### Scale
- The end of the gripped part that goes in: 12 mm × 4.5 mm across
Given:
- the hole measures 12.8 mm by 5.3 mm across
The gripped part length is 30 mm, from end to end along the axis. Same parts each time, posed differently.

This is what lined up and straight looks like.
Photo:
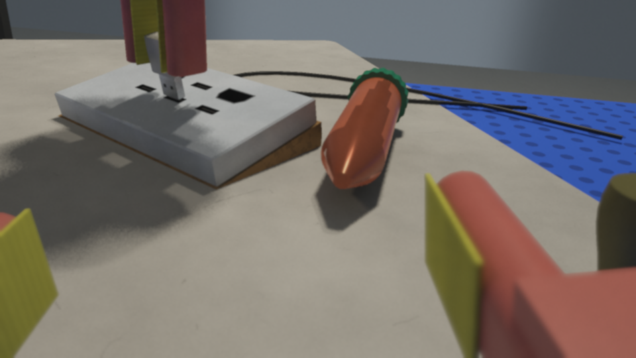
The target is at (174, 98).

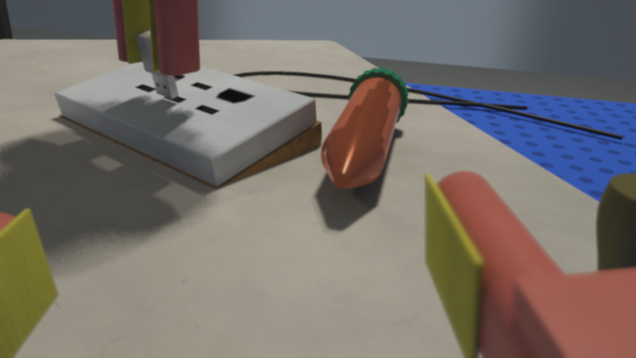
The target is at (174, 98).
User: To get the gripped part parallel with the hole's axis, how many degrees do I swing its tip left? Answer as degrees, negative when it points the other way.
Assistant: 0.8
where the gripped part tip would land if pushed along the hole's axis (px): (169, 101)
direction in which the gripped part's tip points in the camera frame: [0.06, 0.82, 0.57]

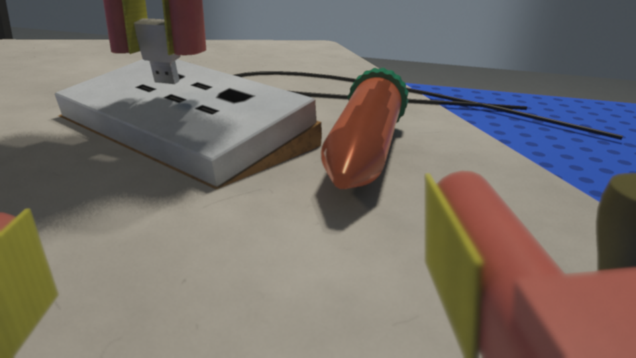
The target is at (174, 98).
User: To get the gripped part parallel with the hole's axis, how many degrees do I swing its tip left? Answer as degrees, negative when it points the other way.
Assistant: 0.0
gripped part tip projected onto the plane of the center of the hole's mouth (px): (170, 95)
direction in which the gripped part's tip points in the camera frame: [0.05, 0.83, 0.55]

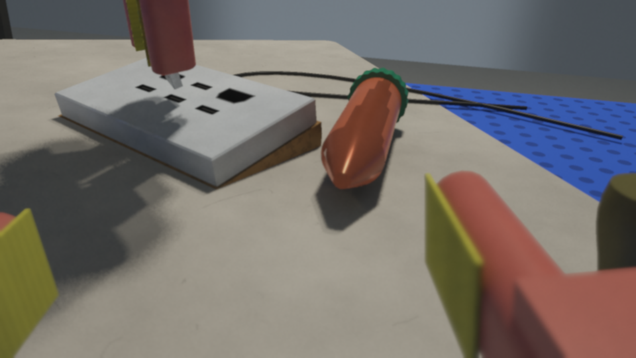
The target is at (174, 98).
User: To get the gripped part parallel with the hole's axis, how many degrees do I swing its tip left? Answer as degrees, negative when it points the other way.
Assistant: 6.6
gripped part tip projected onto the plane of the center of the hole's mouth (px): (178, 98)
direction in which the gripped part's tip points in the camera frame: [0.12, 0.73, 0.67]

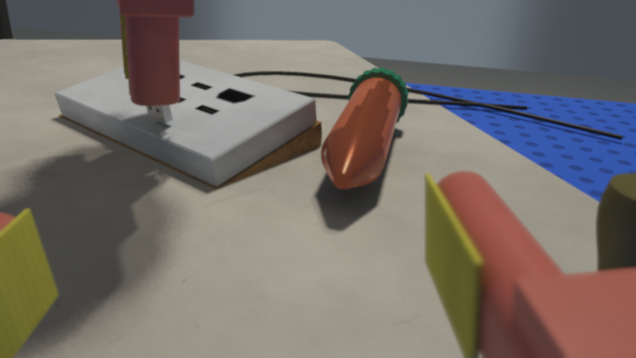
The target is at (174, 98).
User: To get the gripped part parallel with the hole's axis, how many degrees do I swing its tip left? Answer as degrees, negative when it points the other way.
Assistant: 0.1
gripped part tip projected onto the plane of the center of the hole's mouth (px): (161, 123)
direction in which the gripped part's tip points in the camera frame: [0.06, 0.84, 0.54]

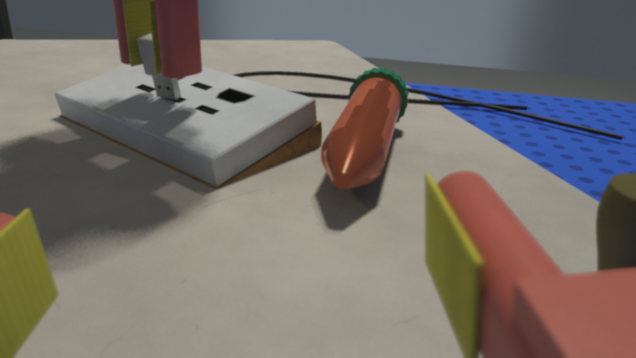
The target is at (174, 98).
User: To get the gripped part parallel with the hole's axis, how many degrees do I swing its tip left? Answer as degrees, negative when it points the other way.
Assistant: 0.0
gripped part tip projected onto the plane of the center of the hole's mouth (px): (169, 99)
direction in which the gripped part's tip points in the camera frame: [0.05, 0.83, 0.55]

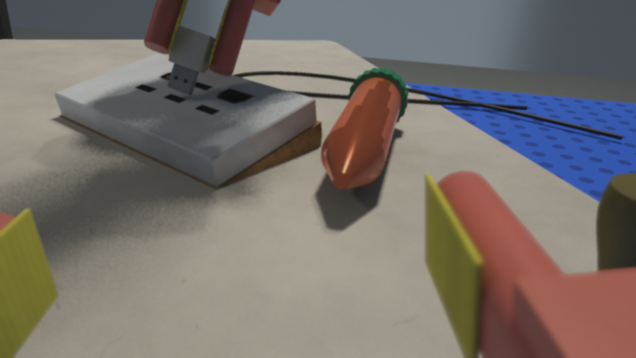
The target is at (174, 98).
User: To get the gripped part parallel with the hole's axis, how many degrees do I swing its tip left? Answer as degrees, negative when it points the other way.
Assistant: -28.8
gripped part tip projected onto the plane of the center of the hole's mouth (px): (180, 98)
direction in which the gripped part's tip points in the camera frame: [-0.33, 0.93, 0.13]

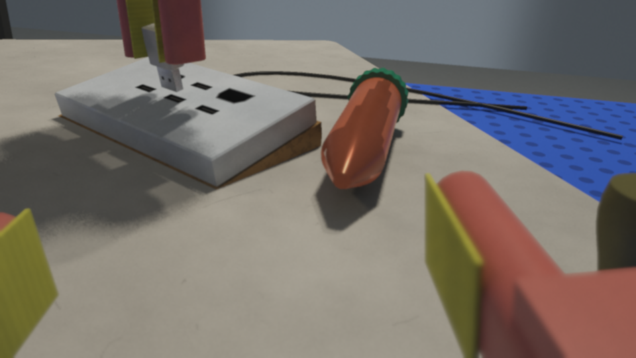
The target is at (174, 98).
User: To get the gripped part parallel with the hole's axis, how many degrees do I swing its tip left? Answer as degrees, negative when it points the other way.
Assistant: 0.2
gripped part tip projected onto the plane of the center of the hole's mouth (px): (174, 98)
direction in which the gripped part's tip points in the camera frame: [0.06, 0.83, 0.56]
